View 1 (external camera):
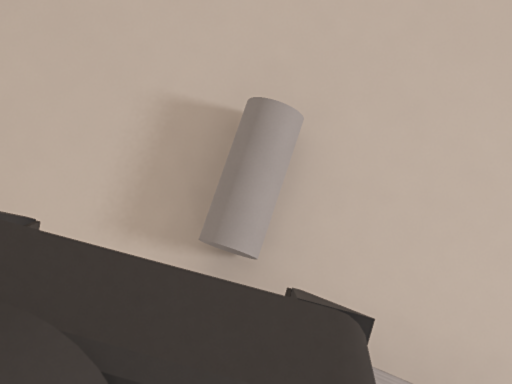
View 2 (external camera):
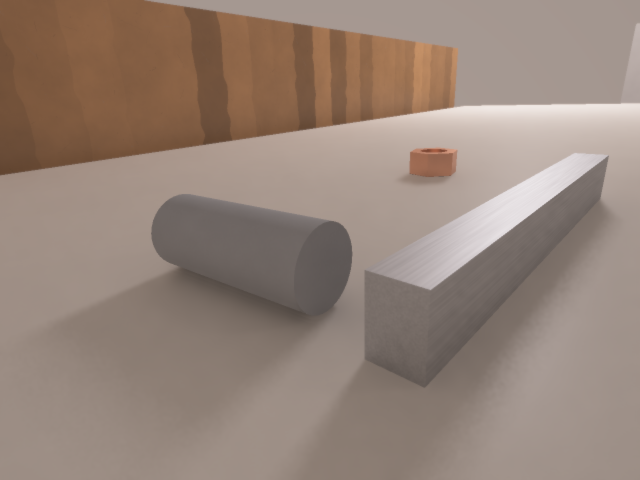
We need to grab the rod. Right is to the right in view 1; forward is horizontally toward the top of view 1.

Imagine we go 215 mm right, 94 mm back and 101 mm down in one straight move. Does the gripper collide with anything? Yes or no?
Yes
